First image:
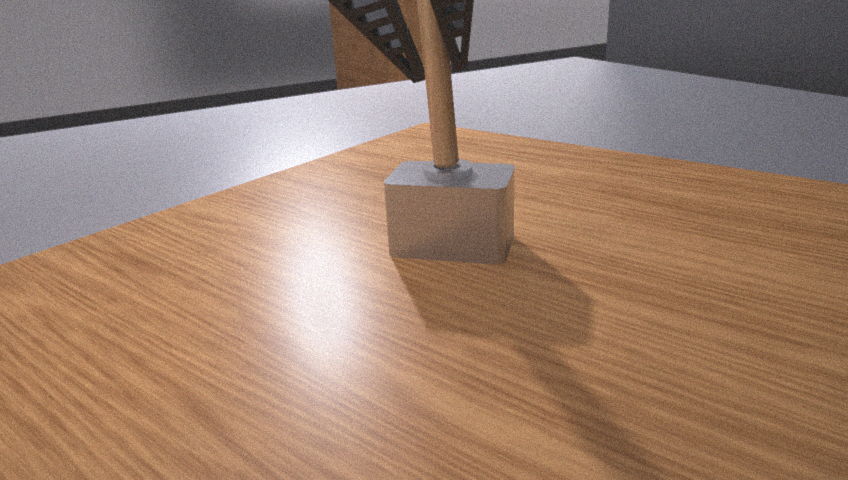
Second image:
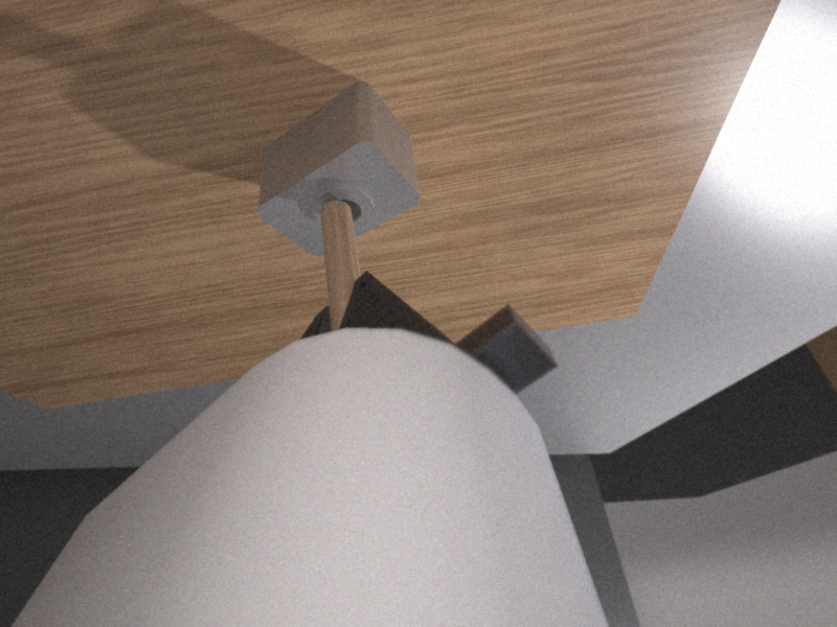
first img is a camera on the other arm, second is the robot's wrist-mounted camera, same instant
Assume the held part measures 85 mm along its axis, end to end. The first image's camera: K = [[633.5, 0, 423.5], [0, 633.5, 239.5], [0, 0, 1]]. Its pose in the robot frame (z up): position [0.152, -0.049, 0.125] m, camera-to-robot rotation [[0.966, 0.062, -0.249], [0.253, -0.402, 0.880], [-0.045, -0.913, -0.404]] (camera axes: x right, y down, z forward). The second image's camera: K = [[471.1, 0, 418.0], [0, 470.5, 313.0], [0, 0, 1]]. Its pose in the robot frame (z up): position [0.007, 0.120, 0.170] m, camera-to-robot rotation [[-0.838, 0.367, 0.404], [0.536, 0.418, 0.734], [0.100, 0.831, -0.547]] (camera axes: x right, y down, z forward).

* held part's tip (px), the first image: (446, 165)
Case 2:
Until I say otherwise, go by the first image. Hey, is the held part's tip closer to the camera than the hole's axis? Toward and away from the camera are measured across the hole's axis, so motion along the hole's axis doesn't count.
yes
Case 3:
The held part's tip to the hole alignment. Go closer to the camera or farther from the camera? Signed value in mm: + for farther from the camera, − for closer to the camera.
4
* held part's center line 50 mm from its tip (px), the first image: (435, 49)
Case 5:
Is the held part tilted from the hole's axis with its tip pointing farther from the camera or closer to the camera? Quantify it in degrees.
closer, 3°
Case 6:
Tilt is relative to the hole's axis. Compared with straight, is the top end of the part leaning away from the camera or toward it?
Away
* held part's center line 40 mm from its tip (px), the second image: (345, 295)
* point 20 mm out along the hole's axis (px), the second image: (345, 252)
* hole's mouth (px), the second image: (344, 212)
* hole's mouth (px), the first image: (447, 165)
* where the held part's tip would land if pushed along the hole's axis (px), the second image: (335, 206)
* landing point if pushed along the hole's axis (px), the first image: (446, 168)
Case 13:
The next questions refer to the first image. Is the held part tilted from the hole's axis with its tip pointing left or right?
right
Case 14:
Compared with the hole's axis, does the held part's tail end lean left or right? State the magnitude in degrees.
left, 4°
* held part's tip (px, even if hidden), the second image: (335, 209)
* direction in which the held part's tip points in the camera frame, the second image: [-0.18, -0.82, 0.55]
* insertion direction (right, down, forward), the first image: [0.05, 0.91, 0.40]
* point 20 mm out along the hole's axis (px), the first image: (446, 121)
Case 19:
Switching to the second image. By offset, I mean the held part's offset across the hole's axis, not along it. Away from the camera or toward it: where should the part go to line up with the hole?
Away from it
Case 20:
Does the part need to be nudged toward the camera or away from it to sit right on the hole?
Away from it
